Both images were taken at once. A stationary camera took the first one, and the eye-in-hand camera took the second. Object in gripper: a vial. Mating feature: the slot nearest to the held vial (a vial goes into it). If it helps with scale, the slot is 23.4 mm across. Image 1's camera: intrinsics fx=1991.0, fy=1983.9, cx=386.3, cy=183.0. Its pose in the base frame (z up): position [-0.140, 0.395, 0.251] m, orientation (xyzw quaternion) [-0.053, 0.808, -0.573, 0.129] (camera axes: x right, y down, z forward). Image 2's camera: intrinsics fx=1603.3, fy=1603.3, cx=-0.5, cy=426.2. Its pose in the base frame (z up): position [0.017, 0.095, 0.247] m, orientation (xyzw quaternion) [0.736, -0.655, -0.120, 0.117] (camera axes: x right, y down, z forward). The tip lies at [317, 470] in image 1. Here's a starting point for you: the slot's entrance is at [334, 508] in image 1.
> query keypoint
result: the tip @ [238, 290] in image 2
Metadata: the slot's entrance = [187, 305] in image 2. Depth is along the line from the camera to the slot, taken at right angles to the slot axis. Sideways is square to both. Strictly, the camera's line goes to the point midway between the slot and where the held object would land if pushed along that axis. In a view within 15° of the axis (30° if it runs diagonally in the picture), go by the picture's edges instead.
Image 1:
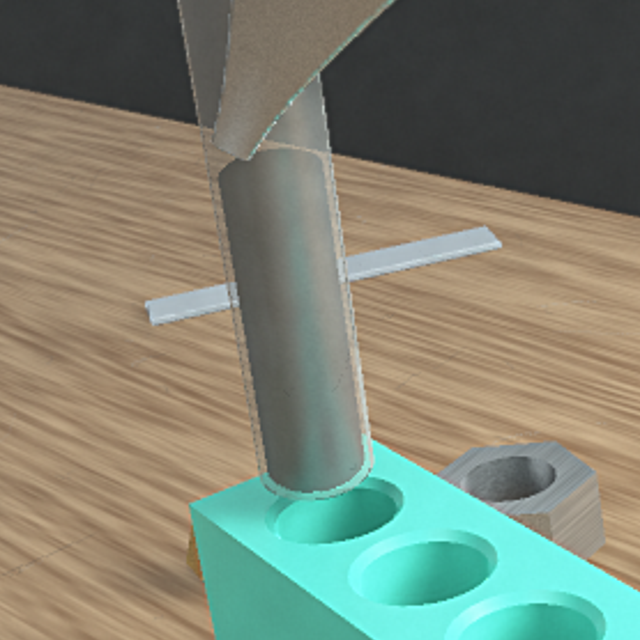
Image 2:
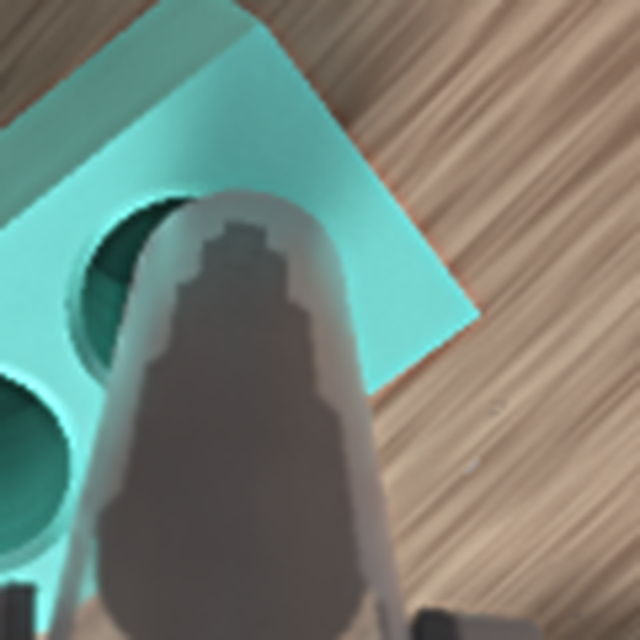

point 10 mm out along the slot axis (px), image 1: [326, 461]
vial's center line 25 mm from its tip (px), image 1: [299, 359]
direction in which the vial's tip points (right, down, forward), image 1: [0.12, 0.89, 0.43]
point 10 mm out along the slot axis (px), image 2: [196, 330]
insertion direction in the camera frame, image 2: [0.02, -0.33, 0.94]
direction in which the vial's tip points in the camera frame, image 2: [0.15, -0.37, 0.92]
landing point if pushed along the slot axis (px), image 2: [232, 277]
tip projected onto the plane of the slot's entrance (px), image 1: [322, 498]

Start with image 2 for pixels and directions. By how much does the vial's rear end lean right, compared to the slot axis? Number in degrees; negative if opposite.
-7.6

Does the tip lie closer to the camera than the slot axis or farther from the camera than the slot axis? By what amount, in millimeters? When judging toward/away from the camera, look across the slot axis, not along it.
1.0 mm closer

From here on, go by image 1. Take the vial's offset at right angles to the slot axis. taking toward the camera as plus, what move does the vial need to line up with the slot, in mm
+5.3 mm
